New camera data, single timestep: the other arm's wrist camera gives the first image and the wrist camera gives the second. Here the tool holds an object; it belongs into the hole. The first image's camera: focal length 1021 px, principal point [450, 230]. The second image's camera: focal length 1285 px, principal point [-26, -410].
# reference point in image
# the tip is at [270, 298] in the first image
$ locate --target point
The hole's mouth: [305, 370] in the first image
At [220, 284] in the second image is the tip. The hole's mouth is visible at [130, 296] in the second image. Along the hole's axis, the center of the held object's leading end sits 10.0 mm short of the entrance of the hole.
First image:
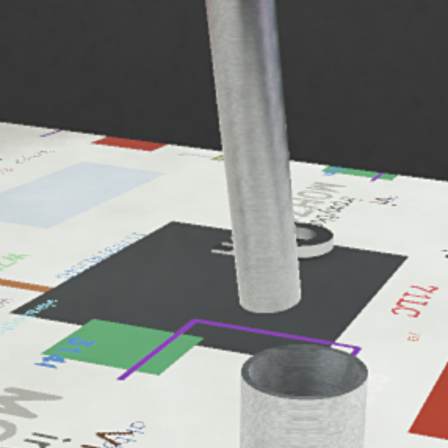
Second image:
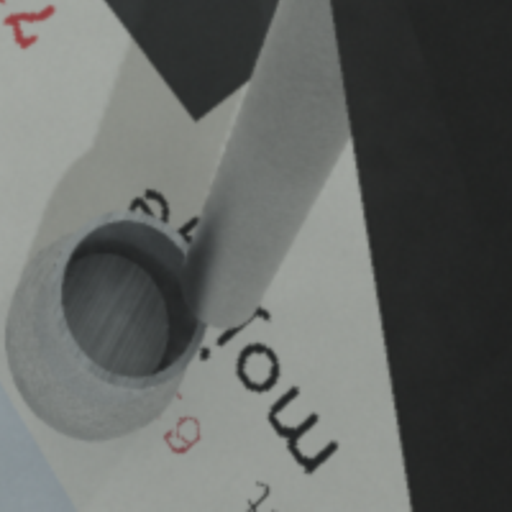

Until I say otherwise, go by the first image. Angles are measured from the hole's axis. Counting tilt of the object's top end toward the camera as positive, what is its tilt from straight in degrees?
6.0°
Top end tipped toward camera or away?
toward
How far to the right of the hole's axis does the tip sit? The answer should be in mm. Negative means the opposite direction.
-6.5
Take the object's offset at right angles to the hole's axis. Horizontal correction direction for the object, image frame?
right
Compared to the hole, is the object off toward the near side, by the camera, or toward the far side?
Toward the far side, 8.8 mm.
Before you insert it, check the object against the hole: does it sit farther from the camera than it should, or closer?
Farther
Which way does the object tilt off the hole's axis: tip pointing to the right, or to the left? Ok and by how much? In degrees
6.2° right
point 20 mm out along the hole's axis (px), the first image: [309, 263]
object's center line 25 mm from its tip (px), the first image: [257, 167]
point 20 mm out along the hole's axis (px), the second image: [149, 276]
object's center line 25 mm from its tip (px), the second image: [248, 221]
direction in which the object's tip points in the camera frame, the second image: [0.00, 0.69, 0.72]
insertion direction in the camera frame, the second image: [-0.02, 0.58, 0.81]
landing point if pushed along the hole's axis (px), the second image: [207, 293]
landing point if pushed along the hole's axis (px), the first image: [269, 349]
